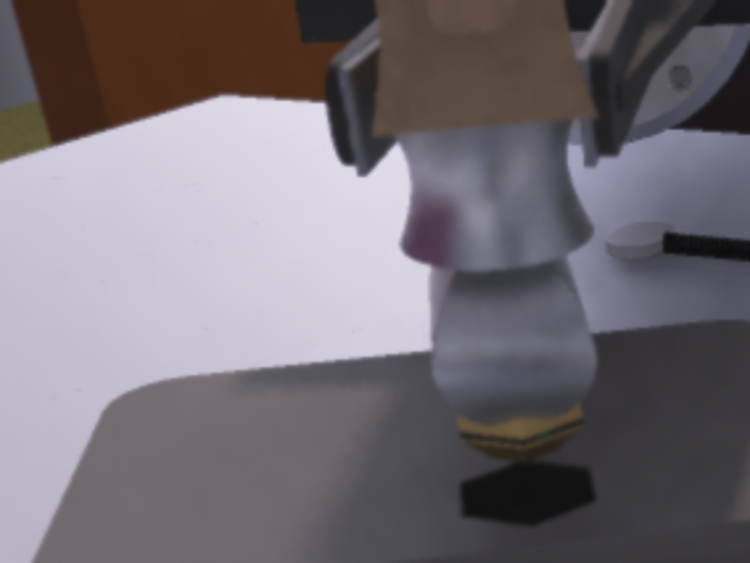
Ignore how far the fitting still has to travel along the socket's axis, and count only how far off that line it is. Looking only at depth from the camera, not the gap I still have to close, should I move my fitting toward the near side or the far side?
Toward the near side.

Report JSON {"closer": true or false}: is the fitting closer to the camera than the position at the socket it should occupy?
{"closer": false}

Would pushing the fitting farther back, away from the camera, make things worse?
Yes
